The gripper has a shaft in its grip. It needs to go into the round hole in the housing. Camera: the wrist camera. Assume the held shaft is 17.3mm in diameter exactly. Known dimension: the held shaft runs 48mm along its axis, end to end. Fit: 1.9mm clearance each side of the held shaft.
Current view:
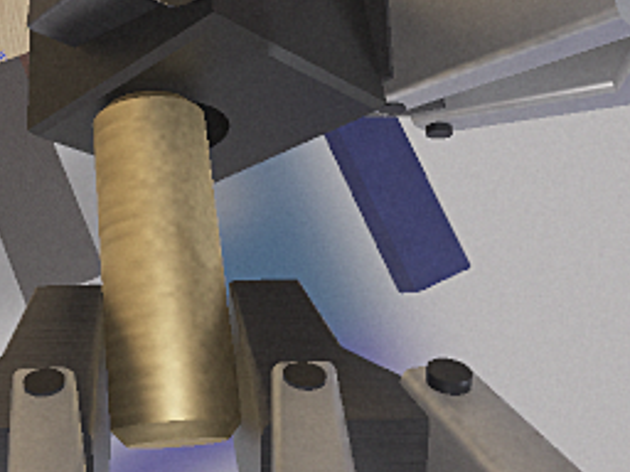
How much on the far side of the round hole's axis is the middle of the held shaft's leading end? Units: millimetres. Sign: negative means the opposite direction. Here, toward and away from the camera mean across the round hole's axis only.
-8.4
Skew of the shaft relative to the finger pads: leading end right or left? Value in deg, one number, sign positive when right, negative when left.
-2.9
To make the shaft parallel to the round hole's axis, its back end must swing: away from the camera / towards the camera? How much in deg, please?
towards, 2.5 degrees
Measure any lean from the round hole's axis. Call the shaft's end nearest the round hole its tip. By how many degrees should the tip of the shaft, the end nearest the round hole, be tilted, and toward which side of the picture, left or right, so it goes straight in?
1.8° to the right
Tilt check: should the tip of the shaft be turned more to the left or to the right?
right
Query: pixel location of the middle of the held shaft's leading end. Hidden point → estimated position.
[147, 110]
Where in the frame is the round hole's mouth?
[165, 131]
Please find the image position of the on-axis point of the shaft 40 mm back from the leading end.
[171, 378]
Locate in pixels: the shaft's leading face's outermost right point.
[189, 106]
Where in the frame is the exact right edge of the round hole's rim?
[229, 127]
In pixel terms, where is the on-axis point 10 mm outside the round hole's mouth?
[169, 187]
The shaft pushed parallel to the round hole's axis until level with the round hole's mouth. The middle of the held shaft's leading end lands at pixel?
[147, 107]
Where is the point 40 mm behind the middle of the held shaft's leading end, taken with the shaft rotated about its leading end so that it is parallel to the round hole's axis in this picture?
[162, 376]
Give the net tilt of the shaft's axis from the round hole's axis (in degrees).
3.1 degrees
